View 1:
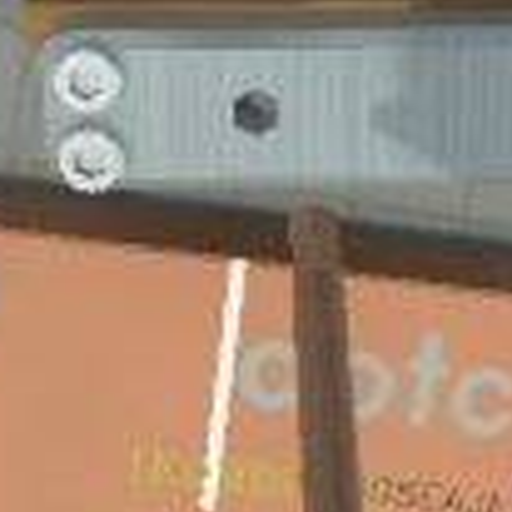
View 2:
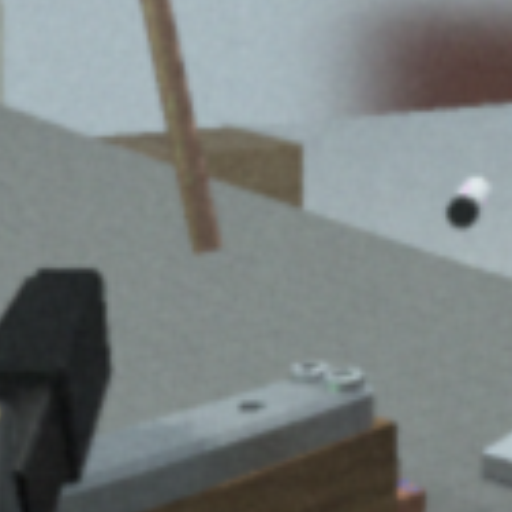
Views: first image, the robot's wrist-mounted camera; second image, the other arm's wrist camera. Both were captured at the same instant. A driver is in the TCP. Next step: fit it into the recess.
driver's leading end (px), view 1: (313, 222)
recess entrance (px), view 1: (256, 112)
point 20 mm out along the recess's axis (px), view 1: (254, 196)
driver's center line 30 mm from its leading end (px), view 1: (329, 447)
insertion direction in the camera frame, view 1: [0.00, -0.55, 0.83]
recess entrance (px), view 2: (251, 406)
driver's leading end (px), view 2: (208, 251)
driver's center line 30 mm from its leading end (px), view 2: (164, 47)
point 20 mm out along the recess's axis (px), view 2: (240, 275)
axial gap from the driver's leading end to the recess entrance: 24.3 mm
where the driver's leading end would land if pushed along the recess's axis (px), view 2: (222, 414)
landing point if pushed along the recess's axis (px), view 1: (310, 118)

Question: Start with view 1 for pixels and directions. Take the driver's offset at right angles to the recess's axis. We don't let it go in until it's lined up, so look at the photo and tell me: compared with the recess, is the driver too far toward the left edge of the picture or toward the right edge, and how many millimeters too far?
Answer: Toward the right edge, 5.1 mm

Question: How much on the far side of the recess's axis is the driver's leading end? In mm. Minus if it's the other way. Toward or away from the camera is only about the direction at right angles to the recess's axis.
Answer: 0.6

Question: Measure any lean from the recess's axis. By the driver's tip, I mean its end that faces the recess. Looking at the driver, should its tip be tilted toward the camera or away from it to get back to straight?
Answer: away

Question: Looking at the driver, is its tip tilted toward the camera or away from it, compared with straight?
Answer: toward

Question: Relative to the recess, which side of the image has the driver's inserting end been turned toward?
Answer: Left

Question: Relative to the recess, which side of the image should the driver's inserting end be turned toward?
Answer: Right

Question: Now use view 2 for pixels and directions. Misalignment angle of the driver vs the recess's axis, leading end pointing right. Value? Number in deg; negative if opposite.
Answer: 8
